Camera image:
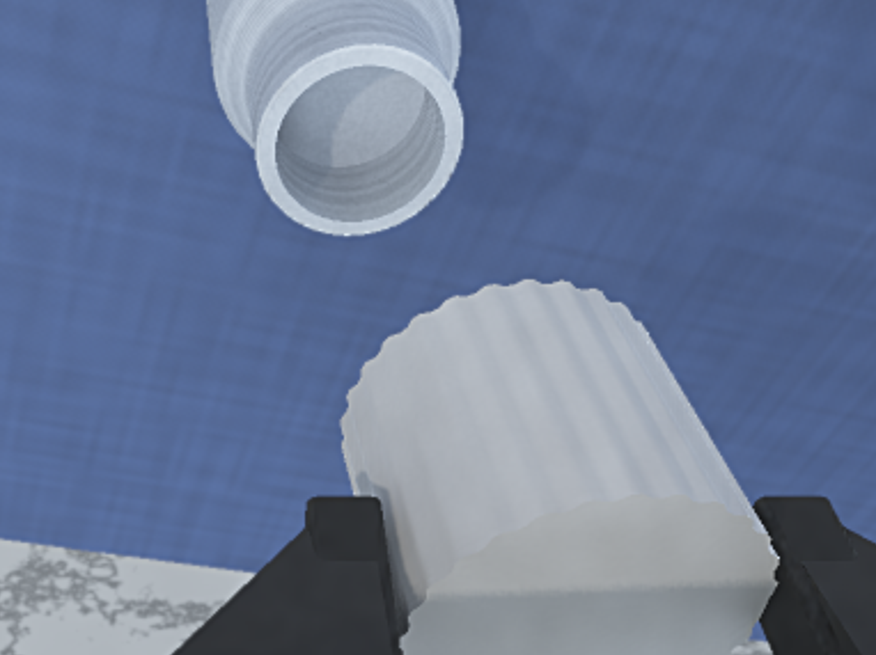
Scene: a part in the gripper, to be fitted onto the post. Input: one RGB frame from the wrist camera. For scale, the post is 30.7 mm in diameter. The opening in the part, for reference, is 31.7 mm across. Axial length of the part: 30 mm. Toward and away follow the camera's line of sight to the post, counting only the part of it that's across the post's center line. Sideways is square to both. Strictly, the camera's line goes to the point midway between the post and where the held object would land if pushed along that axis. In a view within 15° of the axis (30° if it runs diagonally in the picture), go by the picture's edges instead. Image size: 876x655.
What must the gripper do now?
Tilt the part's back end 3 degrees left, pivoting on its leading end. Shift the part 6.9 mm left and 3.2 mm toward the camera. Then guide it straight on.

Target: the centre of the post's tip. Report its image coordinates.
[359, 148]

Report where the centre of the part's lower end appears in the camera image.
[496, 411]

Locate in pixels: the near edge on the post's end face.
[331, 57]

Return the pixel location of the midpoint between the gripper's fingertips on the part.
[559, 524]

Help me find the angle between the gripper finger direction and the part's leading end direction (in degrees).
6

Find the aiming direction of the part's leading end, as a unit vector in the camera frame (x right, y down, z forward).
[-0.11, -0.71, 0.70]

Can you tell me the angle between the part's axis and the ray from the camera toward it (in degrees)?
46

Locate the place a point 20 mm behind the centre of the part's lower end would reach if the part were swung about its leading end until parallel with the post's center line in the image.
[540, 544]

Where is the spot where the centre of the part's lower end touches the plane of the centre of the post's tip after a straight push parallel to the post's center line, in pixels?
[410, 150]

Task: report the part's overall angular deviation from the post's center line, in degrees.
3
